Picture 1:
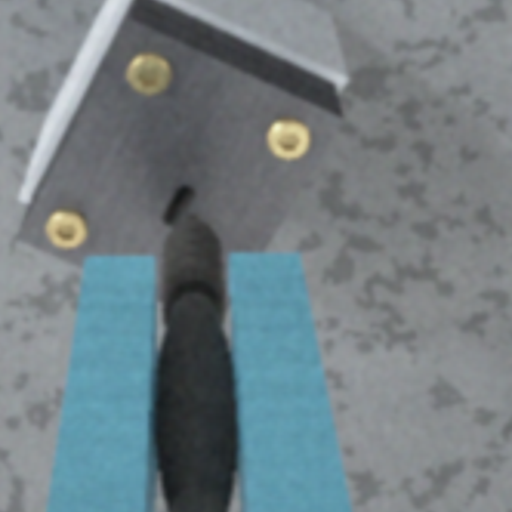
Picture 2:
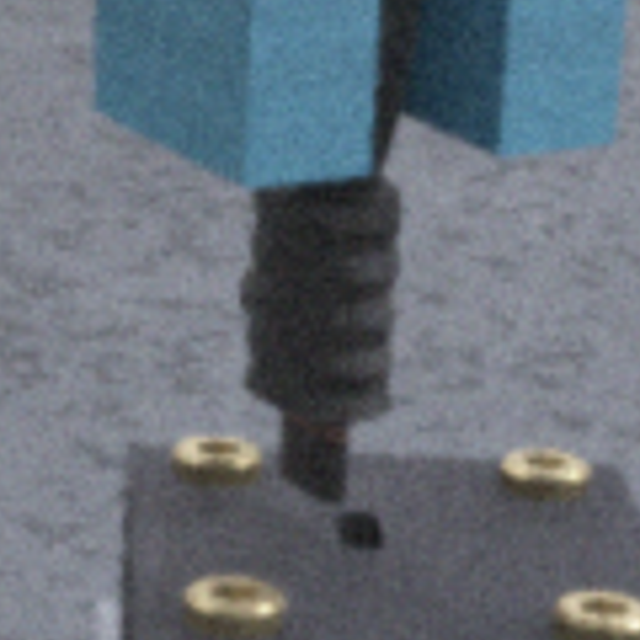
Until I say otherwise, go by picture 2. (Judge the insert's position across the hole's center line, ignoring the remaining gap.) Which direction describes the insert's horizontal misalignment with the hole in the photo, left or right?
Left

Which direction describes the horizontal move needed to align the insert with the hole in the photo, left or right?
Right

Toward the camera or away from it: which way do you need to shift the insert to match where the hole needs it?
Toward

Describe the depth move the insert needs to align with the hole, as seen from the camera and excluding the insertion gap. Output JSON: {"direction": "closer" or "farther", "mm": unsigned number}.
{"direction": "closer", "mm": 1.4}

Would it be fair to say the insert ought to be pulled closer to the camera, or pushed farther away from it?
pulled

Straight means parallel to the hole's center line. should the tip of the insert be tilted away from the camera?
no

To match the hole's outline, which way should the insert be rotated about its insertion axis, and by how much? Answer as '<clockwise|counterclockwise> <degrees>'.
clockwise 28

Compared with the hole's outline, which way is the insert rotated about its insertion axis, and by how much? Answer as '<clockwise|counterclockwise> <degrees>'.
counterclockwise 28

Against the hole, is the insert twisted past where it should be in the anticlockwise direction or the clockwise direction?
anticlockwise
